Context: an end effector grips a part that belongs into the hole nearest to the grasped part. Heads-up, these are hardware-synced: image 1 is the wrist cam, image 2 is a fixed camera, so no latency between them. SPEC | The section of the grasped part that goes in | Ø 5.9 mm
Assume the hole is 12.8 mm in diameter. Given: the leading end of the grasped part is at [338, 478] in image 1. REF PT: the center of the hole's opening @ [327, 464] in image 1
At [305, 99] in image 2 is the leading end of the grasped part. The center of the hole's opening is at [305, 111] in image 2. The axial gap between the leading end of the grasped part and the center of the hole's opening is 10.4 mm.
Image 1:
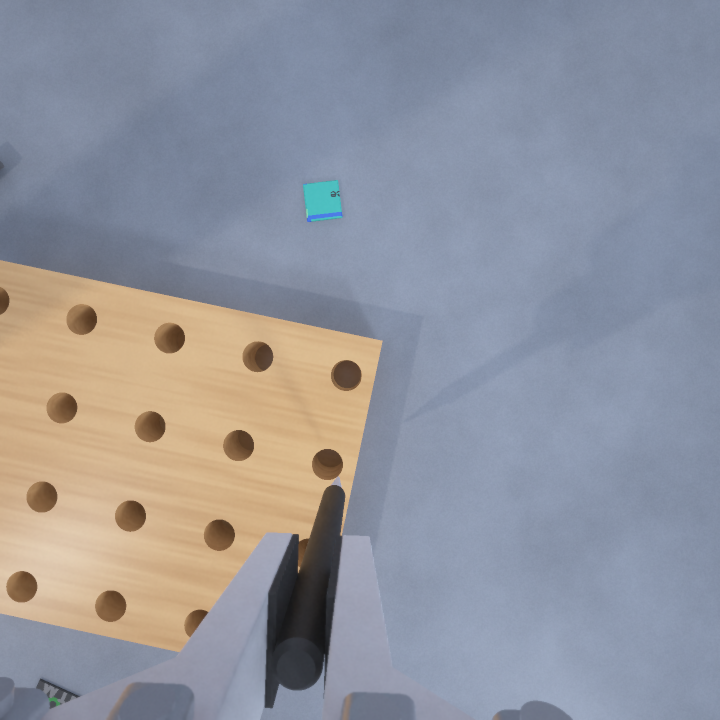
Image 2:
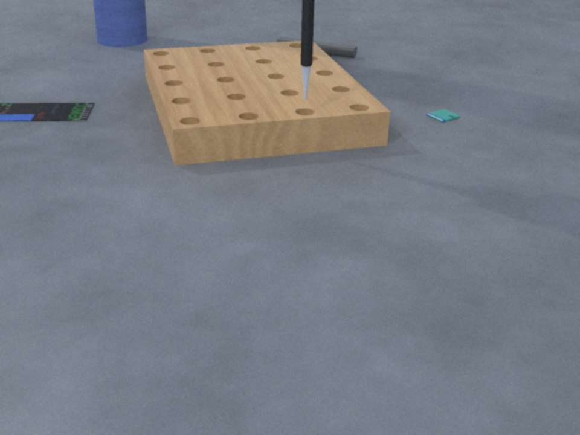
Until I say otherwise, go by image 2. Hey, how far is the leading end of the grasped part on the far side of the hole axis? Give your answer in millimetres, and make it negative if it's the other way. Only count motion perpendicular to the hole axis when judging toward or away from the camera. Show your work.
Image 2: tip at [305, 99], hole at [305, 111]
Image 1: tip at [338, 478], hole at [327, 464]
Let g be the gap along the axis, d the offset away from image 2's camera, and s the offset to the right in image 2
s ≈ 0.0 mm
In image 2 it looks 7.8 mm out along the axis: 0.94 g + 0.35 d = 7.8
In image 1 it looks 5.4 mm across the axis (right is positive): -0.97 d + 0.23 s = 5.4
Solving: g = 10.4 mm, d = -5.6 mm
Answer: -5.6
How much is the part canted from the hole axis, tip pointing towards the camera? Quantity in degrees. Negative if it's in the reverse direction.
1
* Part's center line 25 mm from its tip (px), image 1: [333, 498]
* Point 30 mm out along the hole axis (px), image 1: [321, 485]
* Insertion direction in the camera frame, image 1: [0.00, 0.02, 1.00]
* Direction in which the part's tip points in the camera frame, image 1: [0.02, 0.03, 1.00]
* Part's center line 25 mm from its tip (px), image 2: [306, 60]
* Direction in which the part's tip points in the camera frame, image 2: [-0.02, 0.88, 0.47]
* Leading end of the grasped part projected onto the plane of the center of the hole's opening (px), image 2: [304, 114]
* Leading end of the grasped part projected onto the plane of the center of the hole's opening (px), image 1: [339, 471]
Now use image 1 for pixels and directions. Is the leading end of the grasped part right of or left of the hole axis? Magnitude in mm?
4.8 mm right
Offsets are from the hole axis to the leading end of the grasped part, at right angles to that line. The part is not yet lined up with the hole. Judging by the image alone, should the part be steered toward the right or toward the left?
Toward the left
